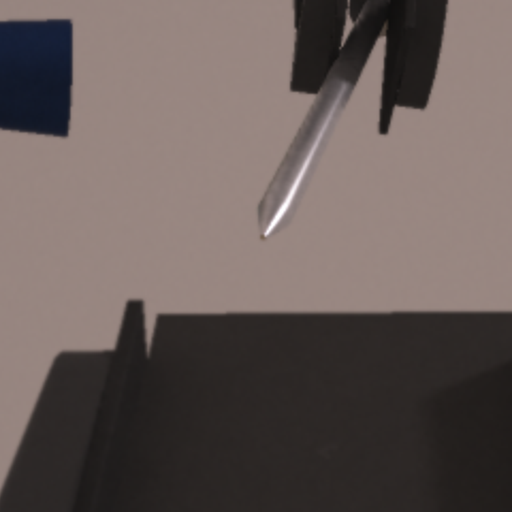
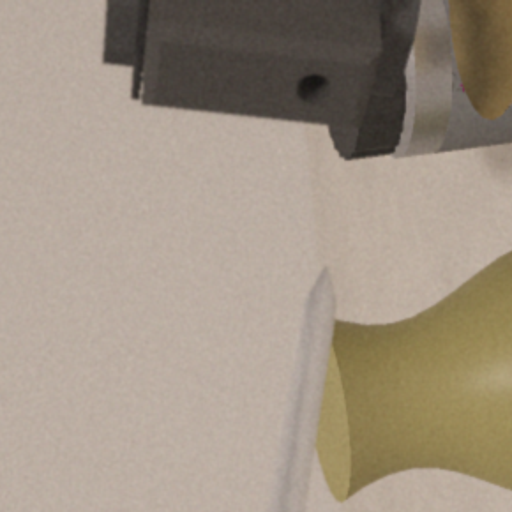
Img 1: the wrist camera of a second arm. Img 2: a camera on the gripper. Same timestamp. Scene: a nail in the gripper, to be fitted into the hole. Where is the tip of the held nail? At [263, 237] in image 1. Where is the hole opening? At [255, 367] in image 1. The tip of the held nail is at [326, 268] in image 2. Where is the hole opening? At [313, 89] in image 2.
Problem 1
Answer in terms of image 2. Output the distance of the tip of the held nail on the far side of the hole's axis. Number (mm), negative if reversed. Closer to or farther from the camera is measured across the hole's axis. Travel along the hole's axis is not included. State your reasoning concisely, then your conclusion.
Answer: Image 2: tip at [326, 268], hole at [313, 89]
Image 1: tip at [263, 237], hole at [255, 367]
Let g be the gap along the axis, d the offset away from image 2's camera, and s the offset to the right in image 2
s ≈ 0.2 mm
In image 2 it looks 19.3 mm out along the axis: 0.62 g + 0.78 d = 19.3
In image 1 it looks 12.6 mm out along the axis: 0.52 g - 0.85 d + 0.11 s = 12.6
Solving: g = 28.1 mm, d = 2.4 mm
=> 2.4
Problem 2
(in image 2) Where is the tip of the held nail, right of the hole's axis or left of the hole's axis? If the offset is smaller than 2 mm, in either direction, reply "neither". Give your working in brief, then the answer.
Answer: Tip at [326, 268], hole at [313, 89]
Gap along the axis ≈ 28.1 mm
Pushed straight in, it lands at [316, 103]
Its miss has a component of 1.5 px right
Scale that way ≈ 8.12 px/mm
Offset = 1.5 / 8.12 = 0.2 mm
=> neither
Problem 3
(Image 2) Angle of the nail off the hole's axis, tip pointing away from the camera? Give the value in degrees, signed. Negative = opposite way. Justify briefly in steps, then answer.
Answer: If it were straight, the nail would be seen about 46° from end-on
It's seen about 46° from end-on
Its back end leans 46 - 46 = 0°
=> 0
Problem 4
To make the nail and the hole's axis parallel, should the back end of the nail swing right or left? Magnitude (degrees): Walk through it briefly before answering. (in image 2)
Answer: Tip at [326, 268]
30 mm back along its center line: [290, 483]
If it were straight, that would be at [339, 487]
The difference has a component of 48.9 px left
At about 10.02 px/mm, that's 48.9 / 10.02 = 4.9 mm
Its back end leans asin(4.9 / 30) = 9° that way, so its tip points right
=> Right, 9°
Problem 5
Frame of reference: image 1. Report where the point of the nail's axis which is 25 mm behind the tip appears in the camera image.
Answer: [310, 143]
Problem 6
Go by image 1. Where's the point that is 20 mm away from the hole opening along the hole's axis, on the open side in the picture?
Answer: [266, 255]
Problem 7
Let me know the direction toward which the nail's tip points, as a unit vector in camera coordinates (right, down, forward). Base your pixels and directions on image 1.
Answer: [-0.16, 0.42, -0.89]
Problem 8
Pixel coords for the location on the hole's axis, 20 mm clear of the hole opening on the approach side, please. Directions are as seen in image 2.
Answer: [320, 203]
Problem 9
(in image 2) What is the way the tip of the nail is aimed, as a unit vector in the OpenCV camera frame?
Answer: [0.16, -0.82, 0.55]
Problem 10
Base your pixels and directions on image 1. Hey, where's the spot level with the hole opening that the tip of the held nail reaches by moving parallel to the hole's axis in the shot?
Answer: [247, 390]
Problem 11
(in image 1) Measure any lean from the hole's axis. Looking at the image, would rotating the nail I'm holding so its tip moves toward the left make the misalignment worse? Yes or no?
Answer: Yes
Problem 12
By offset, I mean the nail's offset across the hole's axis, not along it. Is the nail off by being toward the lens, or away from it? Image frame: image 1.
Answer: Away from the lens, 2.2 mm.
